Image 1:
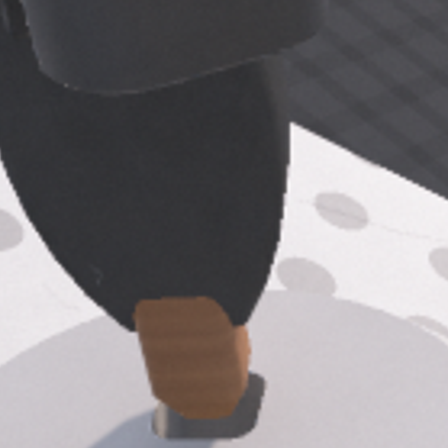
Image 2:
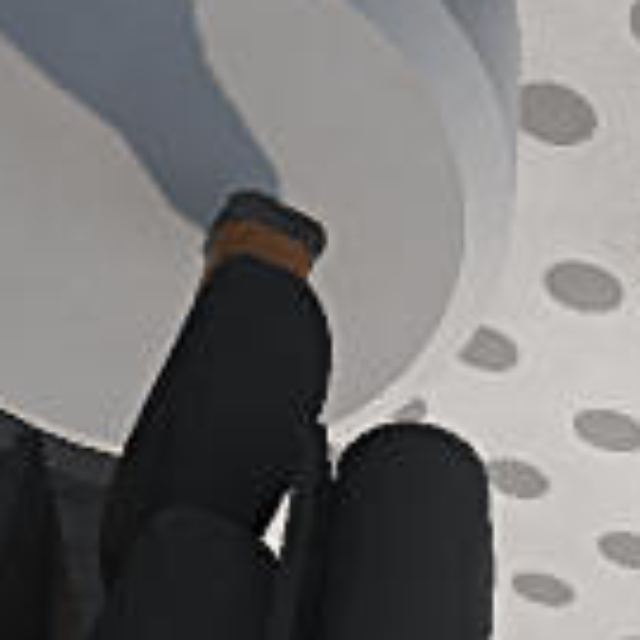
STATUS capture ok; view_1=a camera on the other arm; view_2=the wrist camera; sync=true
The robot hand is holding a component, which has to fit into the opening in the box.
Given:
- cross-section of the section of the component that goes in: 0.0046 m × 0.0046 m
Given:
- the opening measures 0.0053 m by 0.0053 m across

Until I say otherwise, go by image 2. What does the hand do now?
Twist the component 4° clockwise, as seen from its tail end. Then guide it straight in.
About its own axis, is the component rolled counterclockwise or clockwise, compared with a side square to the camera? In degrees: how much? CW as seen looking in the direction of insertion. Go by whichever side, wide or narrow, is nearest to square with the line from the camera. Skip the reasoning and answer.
11° clockwise
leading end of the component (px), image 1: (209, 403)
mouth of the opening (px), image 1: (208, 404)
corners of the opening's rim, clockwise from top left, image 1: (167, 371), (267, 371), (252, 438), (146, 438)
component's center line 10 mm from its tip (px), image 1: (173, 239)
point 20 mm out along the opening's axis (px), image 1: (128, 42)
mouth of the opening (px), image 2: (263, 245)
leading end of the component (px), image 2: (260, 247)
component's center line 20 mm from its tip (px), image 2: (206, 481)
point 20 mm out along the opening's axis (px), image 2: (208, 479)
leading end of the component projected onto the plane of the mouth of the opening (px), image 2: (261, 246)
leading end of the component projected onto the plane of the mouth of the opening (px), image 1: (210, 405)
